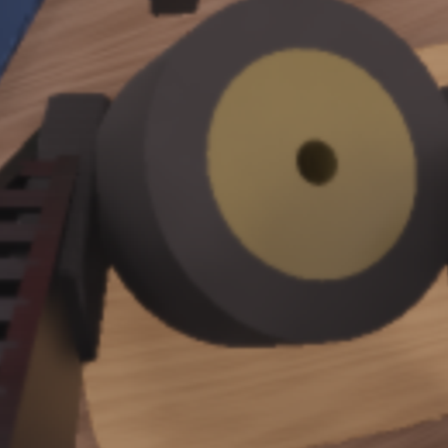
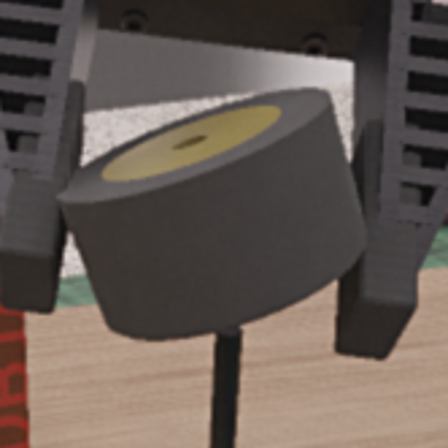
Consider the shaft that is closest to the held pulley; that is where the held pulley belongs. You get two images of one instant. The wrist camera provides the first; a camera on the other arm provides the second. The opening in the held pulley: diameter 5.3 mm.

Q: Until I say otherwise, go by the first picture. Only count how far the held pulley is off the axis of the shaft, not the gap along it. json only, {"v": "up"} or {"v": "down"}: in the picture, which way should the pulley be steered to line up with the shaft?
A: {"v": "down"}
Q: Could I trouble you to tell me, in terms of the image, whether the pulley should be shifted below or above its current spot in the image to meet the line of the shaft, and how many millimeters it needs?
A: Below, 1.5 mm
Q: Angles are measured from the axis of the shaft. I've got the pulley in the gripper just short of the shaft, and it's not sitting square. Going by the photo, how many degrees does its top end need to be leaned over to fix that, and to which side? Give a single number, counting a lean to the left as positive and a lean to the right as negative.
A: 20°
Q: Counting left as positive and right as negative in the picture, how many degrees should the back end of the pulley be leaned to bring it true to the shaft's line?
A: 20°
